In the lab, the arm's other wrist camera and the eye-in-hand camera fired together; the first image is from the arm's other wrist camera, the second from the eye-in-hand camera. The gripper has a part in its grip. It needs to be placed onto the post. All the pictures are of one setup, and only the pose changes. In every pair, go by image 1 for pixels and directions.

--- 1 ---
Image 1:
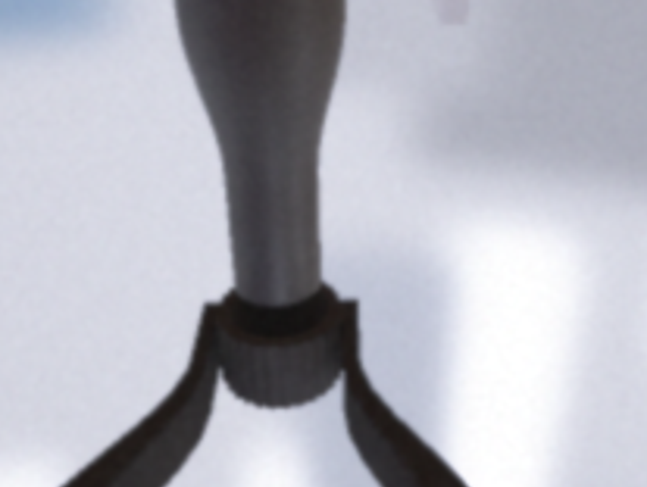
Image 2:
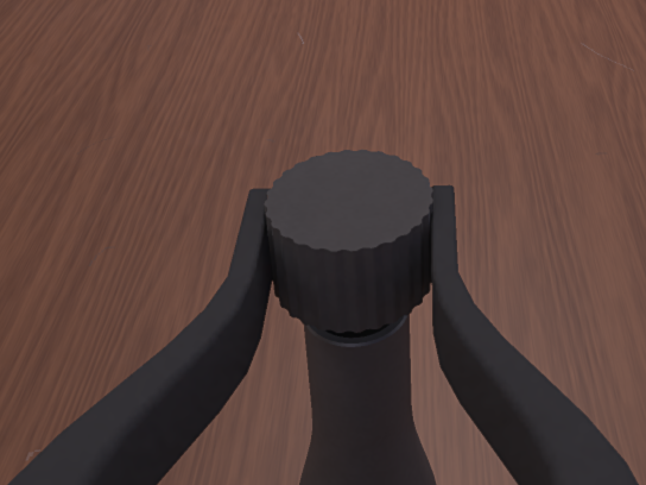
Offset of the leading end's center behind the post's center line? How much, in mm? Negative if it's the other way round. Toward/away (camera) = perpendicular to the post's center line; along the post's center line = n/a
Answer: 0.0
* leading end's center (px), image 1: [279, 307]

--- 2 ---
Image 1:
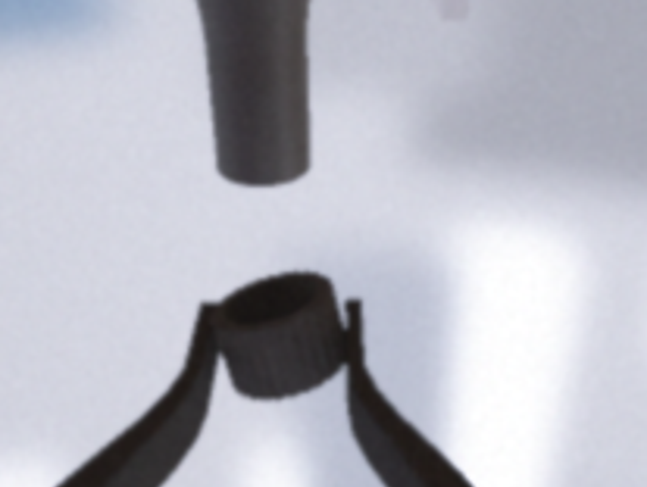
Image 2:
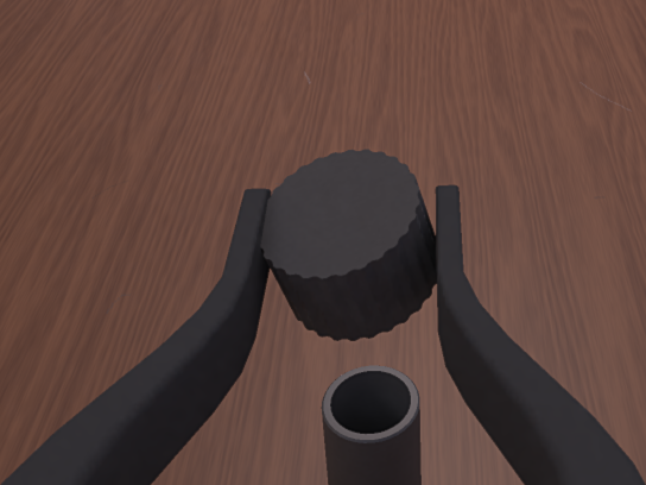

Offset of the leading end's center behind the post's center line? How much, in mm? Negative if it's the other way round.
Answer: -0.3
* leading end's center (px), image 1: [272, 299]

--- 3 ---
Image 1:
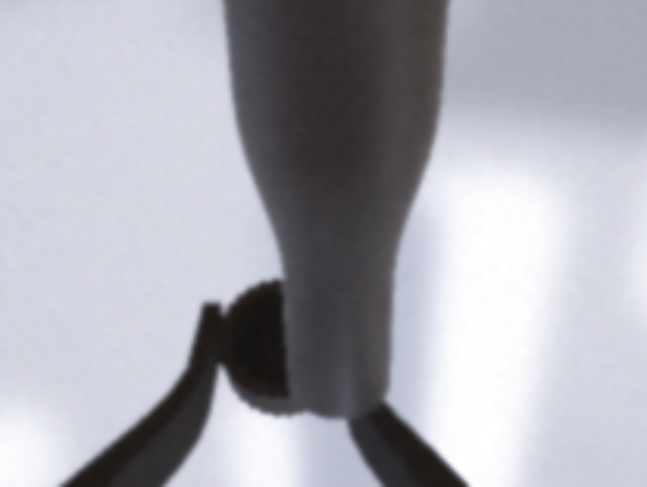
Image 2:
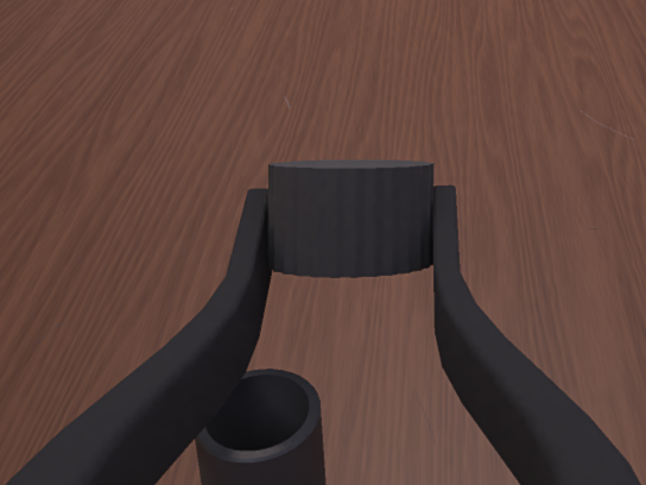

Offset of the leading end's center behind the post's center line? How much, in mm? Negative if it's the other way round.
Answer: 17.7
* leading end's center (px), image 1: [280, 335]

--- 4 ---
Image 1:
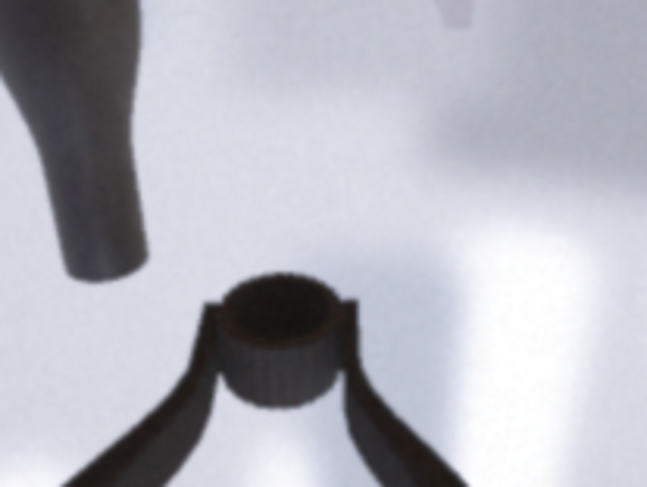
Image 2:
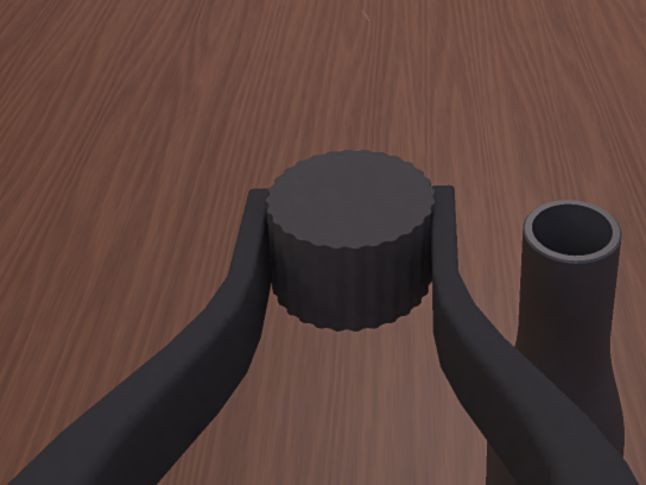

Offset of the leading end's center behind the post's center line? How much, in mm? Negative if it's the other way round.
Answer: -17.9
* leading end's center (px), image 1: [280, 308]
